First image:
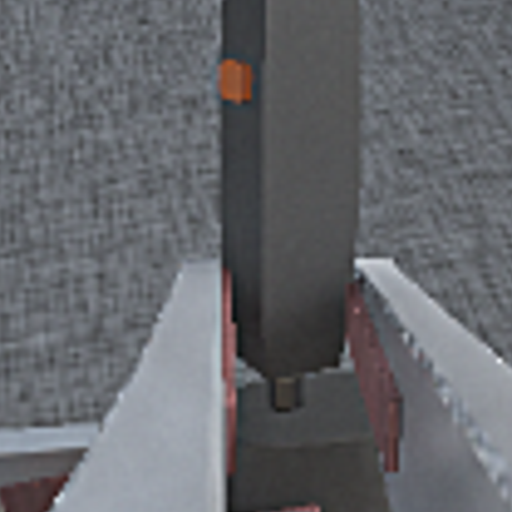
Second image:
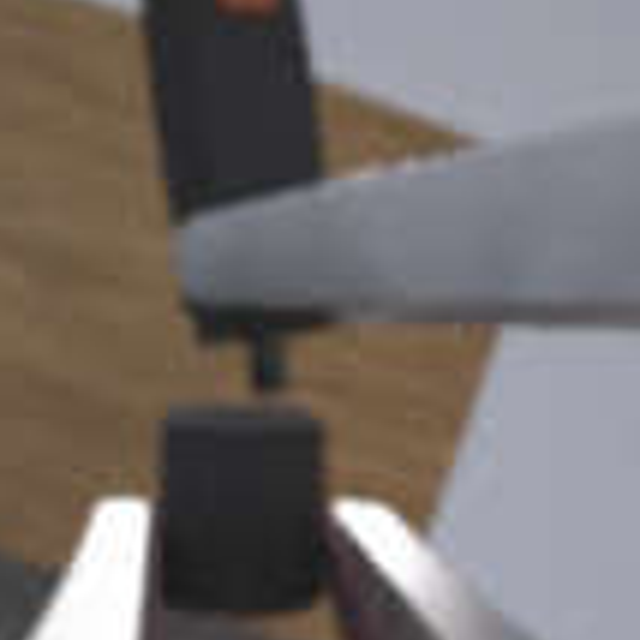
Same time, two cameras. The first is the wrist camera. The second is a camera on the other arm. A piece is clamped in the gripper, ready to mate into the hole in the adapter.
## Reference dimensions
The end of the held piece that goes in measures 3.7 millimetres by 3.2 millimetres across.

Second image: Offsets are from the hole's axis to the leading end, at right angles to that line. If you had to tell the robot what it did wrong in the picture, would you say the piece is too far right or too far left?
I'd say it's too far right.
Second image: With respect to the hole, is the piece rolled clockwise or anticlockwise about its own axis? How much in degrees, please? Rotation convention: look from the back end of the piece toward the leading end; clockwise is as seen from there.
Unclear from this view: somewhere between 11° anticlockwise and 46° anticlockwise. I'd look again from closer, or from another side.
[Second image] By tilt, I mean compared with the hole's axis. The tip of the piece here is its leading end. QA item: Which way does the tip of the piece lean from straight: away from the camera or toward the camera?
The tip leans 5° toward the camera.
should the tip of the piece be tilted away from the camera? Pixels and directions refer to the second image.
yes
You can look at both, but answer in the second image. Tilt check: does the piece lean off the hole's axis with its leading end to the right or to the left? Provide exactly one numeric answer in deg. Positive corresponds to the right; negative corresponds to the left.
8
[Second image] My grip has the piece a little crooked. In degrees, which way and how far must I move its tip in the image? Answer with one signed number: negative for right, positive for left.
8°
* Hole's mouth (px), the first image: (285, 403)
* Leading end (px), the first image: (284, 403)
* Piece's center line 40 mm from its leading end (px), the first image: (289, 24)
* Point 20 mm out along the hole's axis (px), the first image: (270, 237)
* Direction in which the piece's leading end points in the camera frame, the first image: [0.01, 0.94, 0.33]
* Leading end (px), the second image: (272, 393)
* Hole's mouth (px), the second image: (231, 417)
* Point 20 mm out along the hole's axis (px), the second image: (233, 188)
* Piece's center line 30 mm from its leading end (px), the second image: (226, 61)
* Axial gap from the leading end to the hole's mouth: 2 mm
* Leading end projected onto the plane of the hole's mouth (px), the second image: (271, 417)
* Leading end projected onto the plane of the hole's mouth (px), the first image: (285, 419)
